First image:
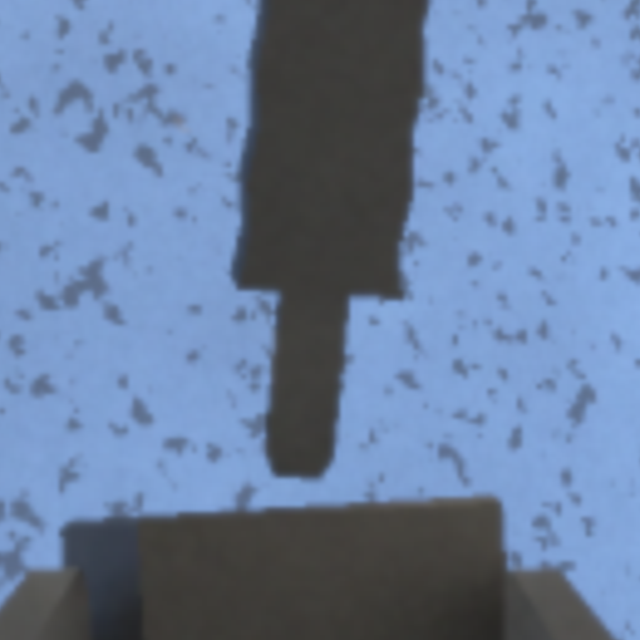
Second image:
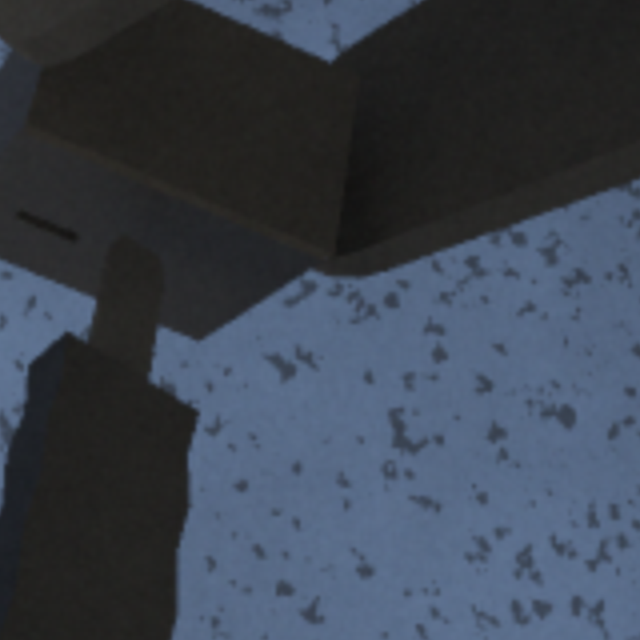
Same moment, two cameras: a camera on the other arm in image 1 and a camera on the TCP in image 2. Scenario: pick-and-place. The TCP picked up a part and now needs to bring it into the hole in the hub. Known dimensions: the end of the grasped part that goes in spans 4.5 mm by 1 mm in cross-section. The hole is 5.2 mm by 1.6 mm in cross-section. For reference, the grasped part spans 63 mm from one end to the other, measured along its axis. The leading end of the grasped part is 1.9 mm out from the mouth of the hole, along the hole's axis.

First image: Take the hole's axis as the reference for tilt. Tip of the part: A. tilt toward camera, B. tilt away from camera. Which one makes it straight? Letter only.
A

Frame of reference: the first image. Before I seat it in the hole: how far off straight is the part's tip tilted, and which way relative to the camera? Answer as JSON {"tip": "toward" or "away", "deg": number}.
{"tip": "away", "deg": 17.2}

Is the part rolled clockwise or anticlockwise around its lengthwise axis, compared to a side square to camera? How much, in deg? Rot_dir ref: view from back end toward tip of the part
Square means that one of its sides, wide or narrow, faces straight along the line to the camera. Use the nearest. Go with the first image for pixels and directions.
Can't tell exactly from this view: probably between 0.0° and 33.0° anticlockwise. A closer look or another angle would help.

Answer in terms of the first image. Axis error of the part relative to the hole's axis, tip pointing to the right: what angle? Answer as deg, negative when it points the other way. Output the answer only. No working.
-8.7

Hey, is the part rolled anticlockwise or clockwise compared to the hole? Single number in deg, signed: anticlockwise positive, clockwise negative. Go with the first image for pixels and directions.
-9.4

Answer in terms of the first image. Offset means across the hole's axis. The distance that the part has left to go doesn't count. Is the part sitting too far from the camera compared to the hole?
No

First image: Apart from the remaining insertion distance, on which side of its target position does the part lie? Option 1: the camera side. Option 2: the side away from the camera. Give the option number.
1
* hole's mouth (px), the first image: [343, 504]
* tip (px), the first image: [296, 477]
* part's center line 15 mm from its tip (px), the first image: [318, 249]
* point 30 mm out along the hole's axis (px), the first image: [316, 65]
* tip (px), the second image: [138, 247]
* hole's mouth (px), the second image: [48, 226]
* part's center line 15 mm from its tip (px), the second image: [108, 419]
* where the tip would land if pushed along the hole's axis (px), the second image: [144, 223]
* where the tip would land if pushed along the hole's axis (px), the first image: [298, 506]
